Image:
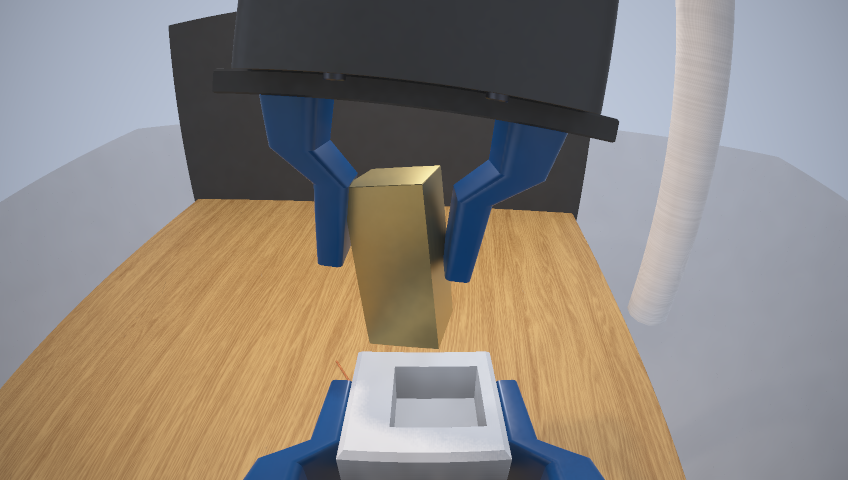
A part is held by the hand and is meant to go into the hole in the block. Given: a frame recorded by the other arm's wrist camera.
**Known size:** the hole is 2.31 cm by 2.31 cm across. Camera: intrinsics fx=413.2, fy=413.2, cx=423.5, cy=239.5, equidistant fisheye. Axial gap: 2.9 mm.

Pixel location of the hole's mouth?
[437, 394]

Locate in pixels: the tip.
[413, 326]

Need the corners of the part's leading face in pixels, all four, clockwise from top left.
[391, 307], [452, 310], [438, 349], [369, 343]

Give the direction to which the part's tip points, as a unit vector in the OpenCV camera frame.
[0.10, 0.93, 0.36]

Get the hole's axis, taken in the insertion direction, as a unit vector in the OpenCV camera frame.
[0.00, 0.93, 0.38]

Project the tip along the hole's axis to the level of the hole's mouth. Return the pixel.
[413, 334]

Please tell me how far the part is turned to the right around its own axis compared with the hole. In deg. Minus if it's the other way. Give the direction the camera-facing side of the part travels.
-14

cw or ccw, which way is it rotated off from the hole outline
cw

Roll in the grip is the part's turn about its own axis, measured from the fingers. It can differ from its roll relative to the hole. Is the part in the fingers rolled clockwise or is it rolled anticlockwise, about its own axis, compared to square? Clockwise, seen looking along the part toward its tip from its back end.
Clockwise

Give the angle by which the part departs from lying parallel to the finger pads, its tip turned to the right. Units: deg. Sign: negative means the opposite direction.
13

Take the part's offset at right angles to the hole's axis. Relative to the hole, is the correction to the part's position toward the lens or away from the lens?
Toward the lens

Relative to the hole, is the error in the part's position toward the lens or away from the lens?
Away from the lens

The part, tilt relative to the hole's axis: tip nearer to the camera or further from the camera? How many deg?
Nearer, 1°

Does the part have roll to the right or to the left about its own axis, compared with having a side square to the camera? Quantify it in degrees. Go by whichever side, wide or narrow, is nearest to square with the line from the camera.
Left, 20°

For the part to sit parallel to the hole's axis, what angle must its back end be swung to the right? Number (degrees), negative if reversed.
6

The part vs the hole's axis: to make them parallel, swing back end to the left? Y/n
No

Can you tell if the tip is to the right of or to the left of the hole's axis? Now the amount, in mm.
Left, 6.8 mm

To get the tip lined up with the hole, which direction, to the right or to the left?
Right

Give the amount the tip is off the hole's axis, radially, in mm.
28.2 mm
